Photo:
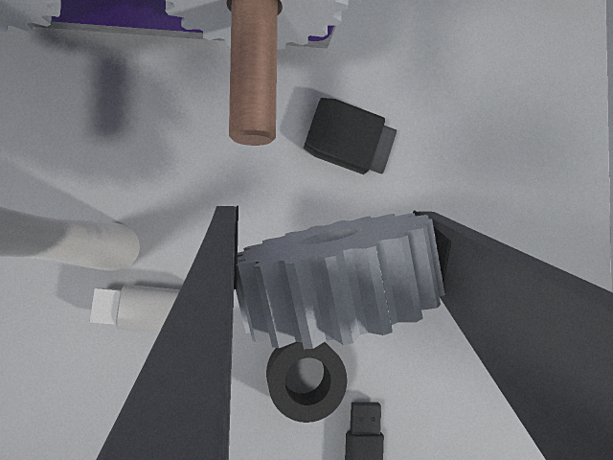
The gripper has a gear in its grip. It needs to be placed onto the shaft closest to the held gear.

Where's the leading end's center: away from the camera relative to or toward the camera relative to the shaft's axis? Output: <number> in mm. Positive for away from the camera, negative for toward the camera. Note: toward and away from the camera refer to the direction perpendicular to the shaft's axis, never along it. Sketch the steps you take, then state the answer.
Leading end at (328, 236), shaft at (252, 140)
Gap along the axis ≈ 27.5 mm
Pushed straight on, it lands at (328, 135)
Its miss has a component of 6.2 px toward the camera
Scale that way ≈ 1.0 px/mm
Offset = 6.2 / 1.0 = 6.2 mm
So: -6.2
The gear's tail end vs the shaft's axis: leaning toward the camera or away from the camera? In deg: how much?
Away, 12°
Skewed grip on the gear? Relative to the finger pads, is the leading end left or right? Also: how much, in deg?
Left, 14°
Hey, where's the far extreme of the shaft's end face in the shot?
(253, 145)
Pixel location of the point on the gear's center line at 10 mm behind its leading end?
(335, 272)
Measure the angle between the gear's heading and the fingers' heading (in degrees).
76°
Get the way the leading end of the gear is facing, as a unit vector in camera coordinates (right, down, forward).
[-0.21, -0.97, -0.13]
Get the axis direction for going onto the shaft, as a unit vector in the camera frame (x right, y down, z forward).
[0.01, -1.00, 0.08]
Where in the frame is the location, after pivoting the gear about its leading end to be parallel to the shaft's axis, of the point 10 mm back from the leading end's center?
(328, 273)
